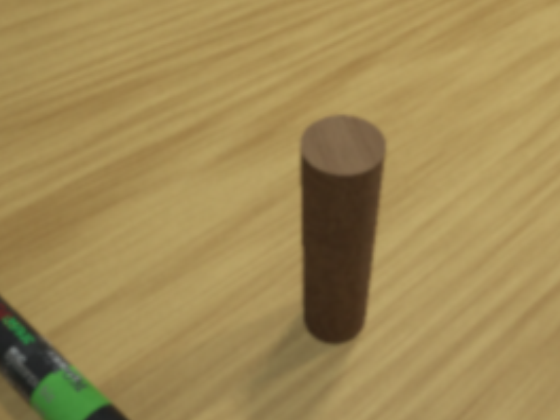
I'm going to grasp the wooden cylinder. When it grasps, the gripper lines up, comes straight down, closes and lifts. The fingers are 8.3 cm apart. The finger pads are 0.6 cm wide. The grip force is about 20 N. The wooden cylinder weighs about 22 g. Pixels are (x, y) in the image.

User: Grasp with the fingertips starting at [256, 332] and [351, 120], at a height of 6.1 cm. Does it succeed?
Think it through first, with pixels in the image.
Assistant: Way in: clear.
The fingers overlap it by 2.6 cm from their tips.
Width at the pads: 2.1 cm
Once gripped, the pads press on it about 15° from head-on.
Weight: about 22 g
Center of mass: [338, 242], 0.8 cm horizontally from the middle of where it's gripped
The pads can hold that.
Answer: Yes
